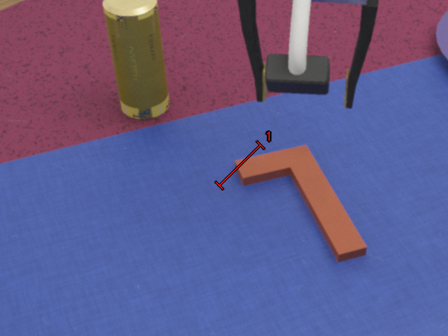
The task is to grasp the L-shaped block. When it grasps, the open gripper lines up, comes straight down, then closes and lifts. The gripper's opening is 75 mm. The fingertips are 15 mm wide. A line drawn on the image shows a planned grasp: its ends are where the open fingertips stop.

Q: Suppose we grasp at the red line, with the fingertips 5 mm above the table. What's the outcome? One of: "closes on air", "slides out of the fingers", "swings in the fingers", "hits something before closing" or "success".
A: slides out of the fingers
